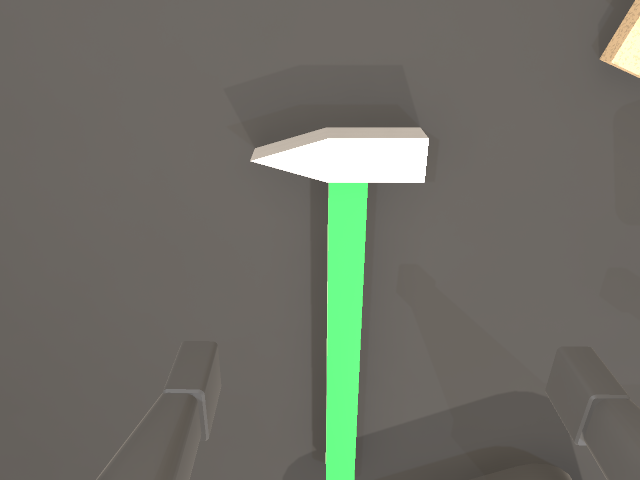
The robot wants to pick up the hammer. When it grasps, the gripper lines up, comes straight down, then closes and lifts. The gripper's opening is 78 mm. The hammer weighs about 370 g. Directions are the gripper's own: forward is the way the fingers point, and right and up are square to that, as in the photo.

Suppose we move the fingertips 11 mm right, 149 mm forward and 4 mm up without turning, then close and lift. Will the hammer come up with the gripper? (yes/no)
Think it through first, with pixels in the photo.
Open fingertips: [294, 158] and [450, 161]
Their height above the table: 36 mm
Way in: clear.
Between the pads: nothing. They close 12 mm short of it.
Answer: no
